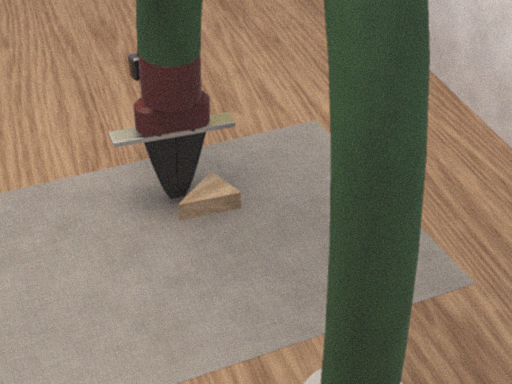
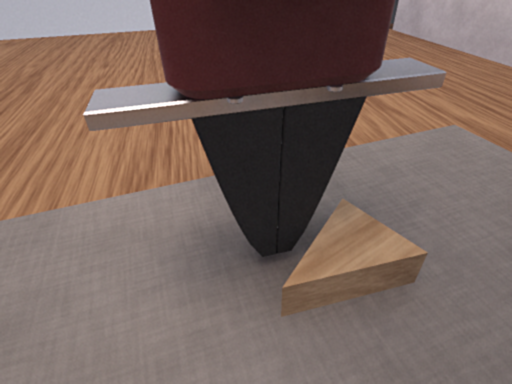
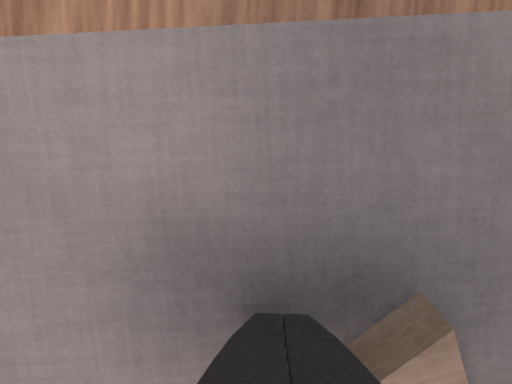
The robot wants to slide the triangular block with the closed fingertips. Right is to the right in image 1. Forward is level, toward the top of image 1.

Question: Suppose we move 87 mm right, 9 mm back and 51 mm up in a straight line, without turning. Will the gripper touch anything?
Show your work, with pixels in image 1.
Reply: Path of the gripper's tip: (176, 195) to (260, 161)
Height above the table: 6 mm to 57 mm
After 10 mm, a finger hits the triangular block at (196, 186).
Answer: Yes
